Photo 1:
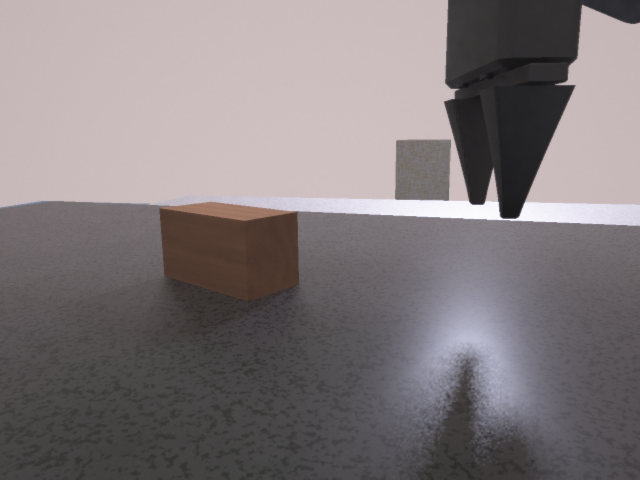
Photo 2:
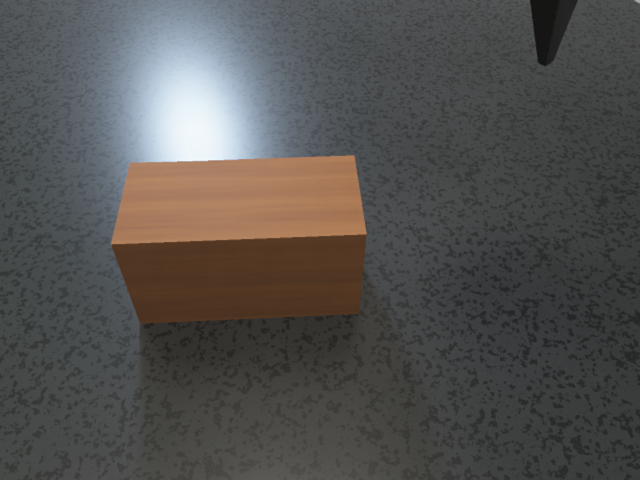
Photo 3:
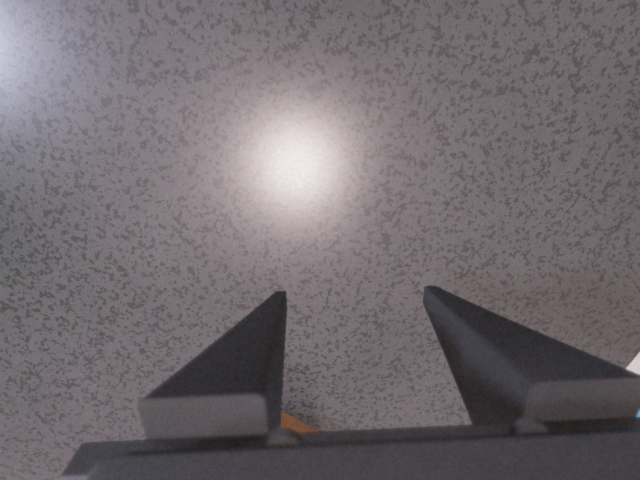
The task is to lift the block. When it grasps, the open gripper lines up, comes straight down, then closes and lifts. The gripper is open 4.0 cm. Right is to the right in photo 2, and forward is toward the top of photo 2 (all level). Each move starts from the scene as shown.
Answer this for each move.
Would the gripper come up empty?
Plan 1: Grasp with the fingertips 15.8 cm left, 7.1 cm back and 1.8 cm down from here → Yes.
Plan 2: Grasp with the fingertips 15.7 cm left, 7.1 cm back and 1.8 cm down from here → Yes.
